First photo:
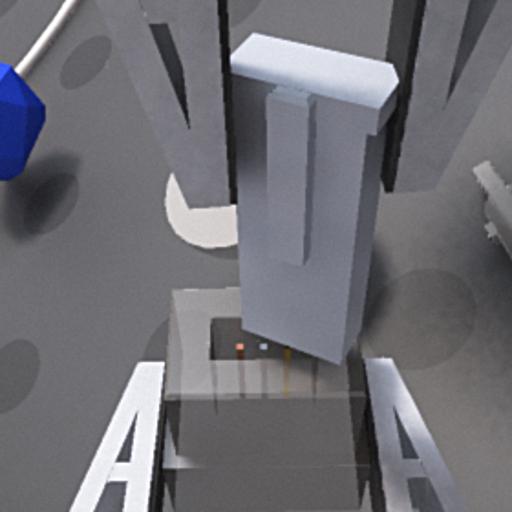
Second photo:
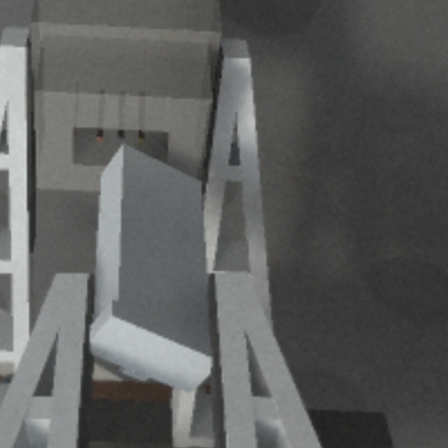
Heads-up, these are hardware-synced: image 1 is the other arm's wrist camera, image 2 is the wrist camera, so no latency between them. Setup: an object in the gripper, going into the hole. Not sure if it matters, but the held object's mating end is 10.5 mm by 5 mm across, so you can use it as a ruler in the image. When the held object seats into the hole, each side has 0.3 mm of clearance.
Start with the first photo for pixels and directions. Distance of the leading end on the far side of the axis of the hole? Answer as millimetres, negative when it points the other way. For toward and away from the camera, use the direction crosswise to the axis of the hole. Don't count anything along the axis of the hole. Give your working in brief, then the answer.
The first photo: leading end at (301, 331), hole at (263, 337)
The second photo: leading end at (151, 176), hole at (120, 148)
Let g be the gap along the axis, d the offset away from the first photo's camera, and s the offset to the right in the first photo
s ≈ 3.8 mm
In the first photo it looks 0.6 mm out along the axis: 0.61 g + 0.79 d - 0.03 s = 0.6
In the second photo it looks 3.1 mm out along the axis: 0.62 g - 0.78 d + 0.05 s = 3.1
Solving: g = 3.0 mm, d = -1.4 mm
Final answer: -1.4
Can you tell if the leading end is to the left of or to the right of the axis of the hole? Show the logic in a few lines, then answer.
Leading end at (301, 331), hole at (263, 337)
Gap along the axis ≈ 2.9 mm
Pushed straight in, it lands at (300, 348)
Its miss has a component of 37.1 px to the right
Scale that way ≈ 9.72 px/mm
Offset = 37.1 / 9.72 = 3.8 mm
Final answer: Right
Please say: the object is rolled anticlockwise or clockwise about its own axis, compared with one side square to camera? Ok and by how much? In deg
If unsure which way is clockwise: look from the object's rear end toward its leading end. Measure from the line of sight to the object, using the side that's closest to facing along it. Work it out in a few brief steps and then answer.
Across its leading end, its midline runs from (254, 314) to (350, 349)
Square to the camera, that would run from (248, 329) to (354, 333)
So it's rolled about 23° clockwise
Final answer: 23 degrees clockwise
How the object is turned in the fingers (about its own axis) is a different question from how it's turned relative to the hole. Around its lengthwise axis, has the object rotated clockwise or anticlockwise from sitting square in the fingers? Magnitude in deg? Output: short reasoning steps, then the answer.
Across its leading end, its midline runs from (254, 314) to (350, 349)
Square in the fingers, that would run from (248, 335) to (354, 327)
So it's rolled about 32° clockwise
Final answer: 32 degrees clockwise
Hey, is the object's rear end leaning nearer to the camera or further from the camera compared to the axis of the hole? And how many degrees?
3 degrees further
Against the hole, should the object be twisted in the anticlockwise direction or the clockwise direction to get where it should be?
anticlockwise
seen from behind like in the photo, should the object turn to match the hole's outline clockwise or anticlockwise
anticlockwise
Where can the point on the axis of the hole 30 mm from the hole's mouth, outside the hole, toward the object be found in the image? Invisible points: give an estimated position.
(258, 77)
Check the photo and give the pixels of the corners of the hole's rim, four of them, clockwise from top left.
(210, 317), (315, 315), (318, 358), (209, 360)
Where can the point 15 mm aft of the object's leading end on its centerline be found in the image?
(306, 212)
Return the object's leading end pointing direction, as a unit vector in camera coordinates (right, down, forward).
[0.04, 0.62, 0.78]
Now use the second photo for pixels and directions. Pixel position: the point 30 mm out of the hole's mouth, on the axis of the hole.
(113, 349)
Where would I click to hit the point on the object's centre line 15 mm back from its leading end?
(151, 264)
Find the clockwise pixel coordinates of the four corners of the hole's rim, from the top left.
(73, 126), (169, 131), (165, 169), (72, 164)
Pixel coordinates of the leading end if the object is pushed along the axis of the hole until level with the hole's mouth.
(151, 160)
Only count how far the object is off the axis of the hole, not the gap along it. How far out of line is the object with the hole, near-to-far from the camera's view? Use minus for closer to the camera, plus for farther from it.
+1.7 mm
